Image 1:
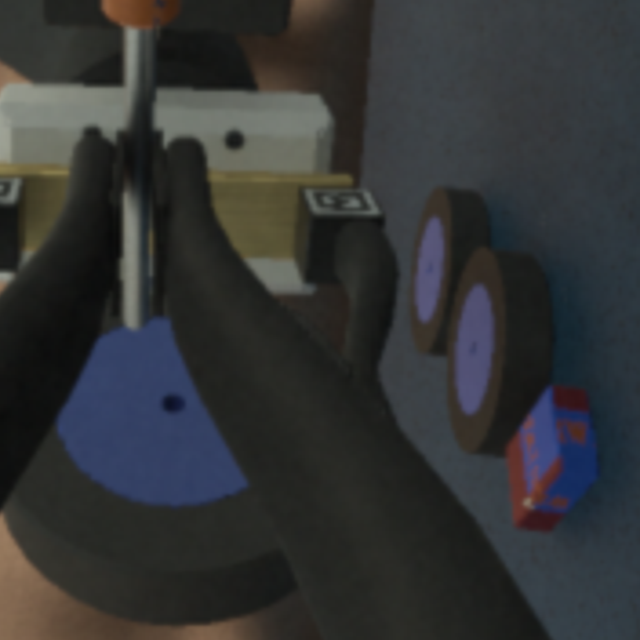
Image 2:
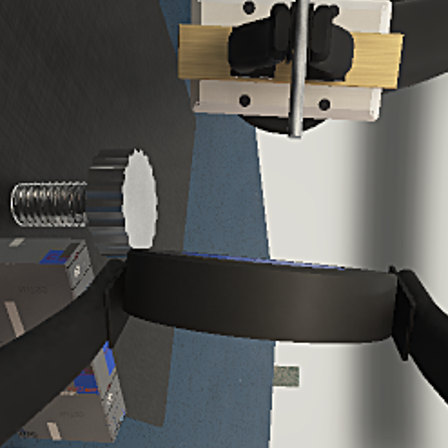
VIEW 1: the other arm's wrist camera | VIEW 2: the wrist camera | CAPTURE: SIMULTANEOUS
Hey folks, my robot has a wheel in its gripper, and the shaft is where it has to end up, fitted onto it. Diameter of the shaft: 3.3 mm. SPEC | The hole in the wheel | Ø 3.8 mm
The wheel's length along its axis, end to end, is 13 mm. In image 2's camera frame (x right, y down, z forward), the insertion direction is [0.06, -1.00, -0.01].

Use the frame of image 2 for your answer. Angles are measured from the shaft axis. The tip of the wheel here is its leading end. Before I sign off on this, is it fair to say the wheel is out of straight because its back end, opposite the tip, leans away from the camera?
Yes
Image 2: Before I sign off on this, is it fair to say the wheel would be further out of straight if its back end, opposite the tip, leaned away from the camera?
Yes
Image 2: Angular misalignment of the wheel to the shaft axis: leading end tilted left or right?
right
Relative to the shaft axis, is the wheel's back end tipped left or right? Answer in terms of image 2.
left
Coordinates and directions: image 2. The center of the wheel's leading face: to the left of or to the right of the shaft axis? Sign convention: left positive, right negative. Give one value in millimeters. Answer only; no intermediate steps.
5.7
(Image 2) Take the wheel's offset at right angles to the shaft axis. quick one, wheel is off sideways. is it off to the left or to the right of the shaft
to the left
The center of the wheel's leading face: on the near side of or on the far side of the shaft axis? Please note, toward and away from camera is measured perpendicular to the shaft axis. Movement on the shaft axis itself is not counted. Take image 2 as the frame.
near side
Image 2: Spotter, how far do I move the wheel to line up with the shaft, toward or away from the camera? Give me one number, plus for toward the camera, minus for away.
-8.7 mm
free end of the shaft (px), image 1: (136, 319)
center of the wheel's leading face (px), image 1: (173, 403)
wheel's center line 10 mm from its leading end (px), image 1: (173, 444)
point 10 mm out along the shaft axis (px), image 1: (135, 367)
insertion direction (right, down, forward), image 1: [-0.01, -0.76, -0.65]
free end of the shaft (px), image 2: (294, 137)
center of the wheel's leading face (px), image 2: (261, 260)
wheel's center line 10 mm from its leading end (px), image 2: (257, 305)
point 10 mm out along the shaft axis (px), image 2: (291, 179)
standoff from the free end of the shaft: 29.5 mm
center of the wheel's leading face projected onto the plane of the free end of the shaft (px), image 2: (270, 125)
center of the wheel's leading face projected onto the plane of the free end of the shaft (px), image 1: (180, 271)
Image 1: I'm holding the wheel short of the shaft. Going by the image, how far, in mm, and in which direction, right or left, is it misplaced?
5.6 mm, right
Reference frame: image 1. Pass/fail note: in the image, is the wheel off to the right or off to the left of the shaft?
Off to the right
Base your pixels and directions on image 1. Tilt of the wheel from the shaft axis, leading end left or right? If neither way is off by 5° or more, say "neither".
neither
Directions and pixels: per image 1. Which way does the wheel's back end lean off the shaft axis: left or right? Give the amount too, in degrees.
right, 2°
